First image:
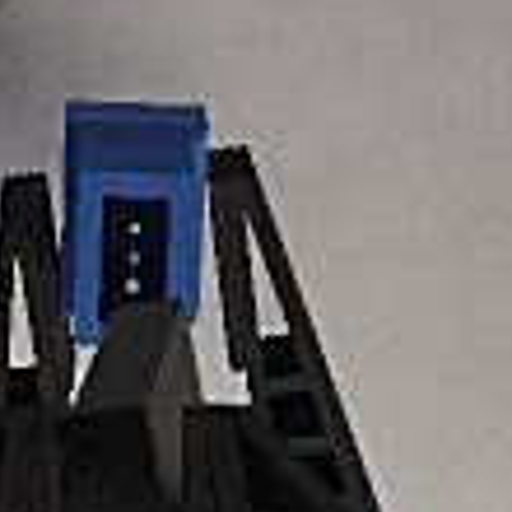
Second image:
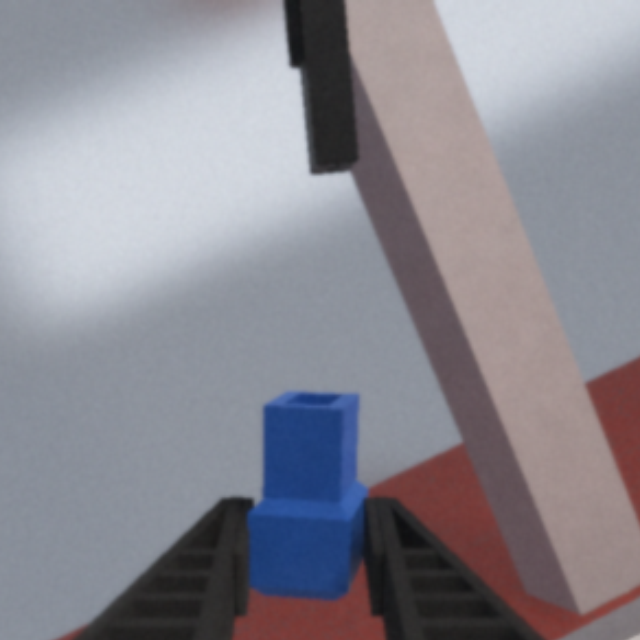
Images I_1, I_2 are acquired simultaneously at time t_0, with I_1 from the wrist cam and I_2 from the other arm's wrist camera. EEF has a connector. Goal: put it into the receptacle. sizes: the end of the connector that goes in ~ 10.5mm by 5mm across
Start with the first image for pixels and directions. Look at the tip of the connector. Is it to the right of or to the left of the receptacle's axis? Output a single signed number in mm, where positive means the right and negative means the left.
2

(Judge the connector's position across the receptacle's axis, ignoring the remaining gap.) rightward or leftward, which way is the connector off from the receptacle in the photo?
rightward

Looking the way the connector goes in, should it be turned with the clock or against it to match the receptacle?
With it

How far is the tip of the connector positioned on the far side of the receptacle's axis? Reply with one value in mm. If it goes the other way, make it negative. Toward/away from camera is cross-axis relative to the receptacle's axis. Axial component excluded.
1

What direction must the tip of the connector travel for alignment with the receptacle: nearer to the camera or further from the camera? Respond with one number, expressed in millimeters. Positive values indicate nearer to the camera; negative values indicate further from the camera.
1

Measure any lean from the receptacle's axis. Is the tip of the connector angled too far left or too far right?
Too far right

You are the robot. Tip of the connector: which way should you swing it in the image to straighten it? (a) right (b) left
b
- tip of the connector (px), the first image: [163, 370]
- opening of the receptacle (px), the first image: [134, 262]
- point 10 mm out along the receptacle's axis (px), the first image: [135, 296]
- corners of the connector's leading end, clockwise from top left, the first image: [114, 306], [183, 294], [211, 433], [143, 443]
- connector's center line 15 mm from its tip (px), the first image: [140, 442]
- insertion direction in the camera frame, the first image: [-0.01, -0.36, 0.93]
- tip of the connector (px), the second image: [333, 169]
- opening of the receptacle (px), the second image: [313, 399]
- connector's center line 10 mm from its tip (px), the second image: [325, 78]
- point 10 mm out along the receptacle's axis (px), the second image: [315, 318]
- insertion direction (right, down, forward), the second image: [-0.02, 0.97, 0.25]
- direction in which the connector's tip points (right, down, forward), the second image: [0.10, 0.97, 0.24]
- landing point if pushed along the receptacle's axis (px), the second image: [327, 400]
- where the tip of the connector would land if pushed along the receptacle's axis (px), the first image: [156, 267]

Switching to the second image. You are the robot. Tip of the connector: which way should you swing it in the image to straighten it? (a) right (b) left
b
